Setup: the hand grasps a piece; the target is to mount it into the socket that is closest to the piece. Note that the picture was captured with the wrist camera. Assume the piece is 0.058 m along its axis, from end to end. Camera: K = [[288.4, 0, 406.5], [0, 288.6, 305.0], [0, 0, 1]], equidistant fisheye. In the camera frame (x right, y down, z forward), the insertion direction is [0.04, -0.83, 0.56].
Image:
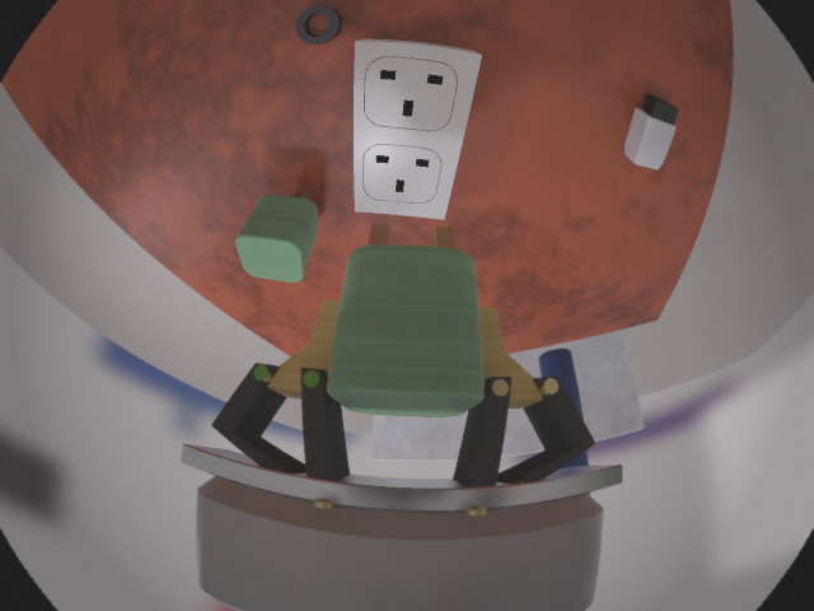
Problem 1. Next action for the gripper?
Tilt the piece's rear end 6° nearer to the camera, pivoting on its tip. Turn it 4° clockwise, as seen from its rear end. Shift the piece 7.3 mm to the left and 9.8 mm further from the camera. Then push it straight in.

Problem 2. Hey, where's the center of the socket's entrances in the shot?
[400, 175]

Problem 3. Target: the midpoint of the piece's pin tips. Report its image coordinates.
[412, 246]

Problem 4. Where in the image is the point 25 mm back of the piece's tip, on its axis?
[409, 305]

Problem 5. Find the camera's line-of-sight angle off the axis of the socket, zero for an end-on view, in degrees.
30°

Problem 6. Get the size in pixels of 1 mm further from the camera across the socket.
1.5

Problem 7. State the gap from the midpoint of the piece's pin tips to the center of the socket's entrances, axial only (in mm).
68.5 mm

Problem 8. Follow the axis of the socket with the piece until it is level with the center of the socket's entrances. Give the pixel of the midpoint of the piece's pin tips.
[415, 161]

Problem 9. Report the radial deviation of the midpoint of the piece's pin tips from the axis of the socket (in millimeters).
12.2 mm
